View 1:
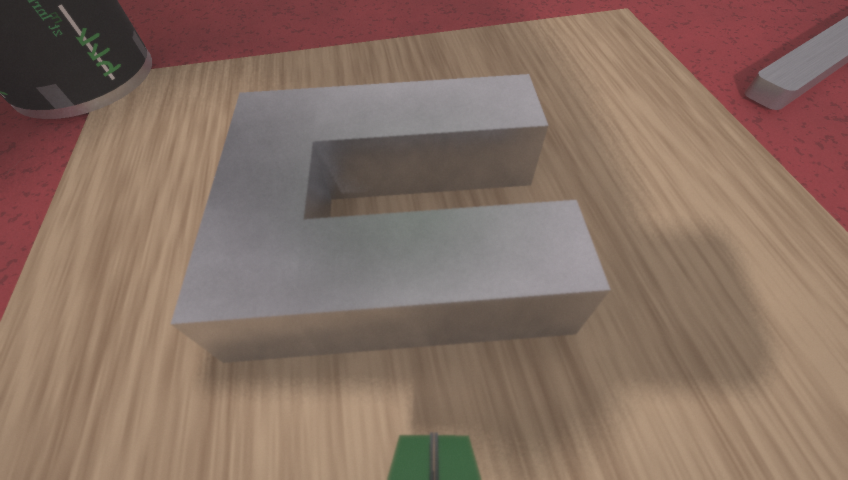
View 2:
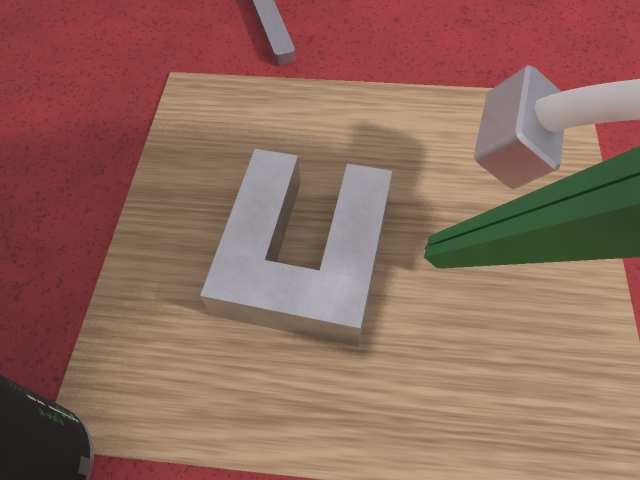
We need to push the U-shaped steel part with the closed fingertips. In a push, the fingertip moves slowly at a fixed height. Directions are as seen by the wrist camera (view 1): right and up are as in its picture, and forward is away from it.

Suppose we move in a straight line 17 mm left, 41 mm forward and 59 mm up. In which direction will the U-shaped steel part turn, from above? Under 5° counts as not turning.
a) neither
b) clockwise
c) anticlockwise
a

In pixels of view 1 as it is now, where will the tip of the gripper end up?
(377, 206)

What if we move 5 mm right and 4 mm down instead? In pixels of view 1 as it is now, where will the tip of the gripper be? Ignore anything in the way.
(457, 476)
